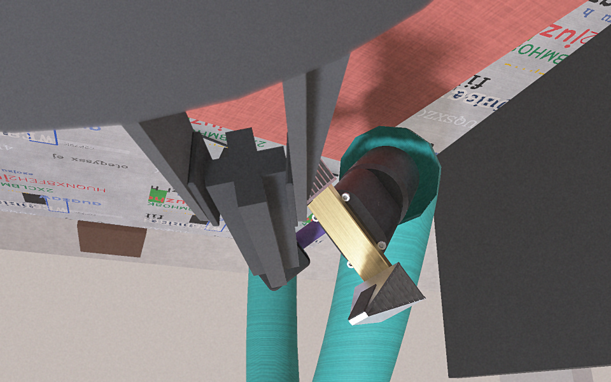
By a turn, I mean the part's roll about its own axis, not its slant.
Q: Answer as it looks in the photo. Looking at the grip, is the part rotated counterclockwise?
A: Yes
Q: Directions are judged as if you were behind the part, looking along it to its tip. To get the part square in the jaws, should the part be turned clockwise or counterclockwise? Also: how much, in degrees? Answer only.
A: Clockwise, 13 degrees
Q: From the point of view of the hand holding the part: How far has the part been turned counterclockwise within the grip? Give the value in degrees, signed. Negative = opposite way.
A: 13
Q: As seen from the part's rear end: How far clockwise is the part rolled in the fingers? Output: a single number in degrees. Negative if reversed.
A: -13
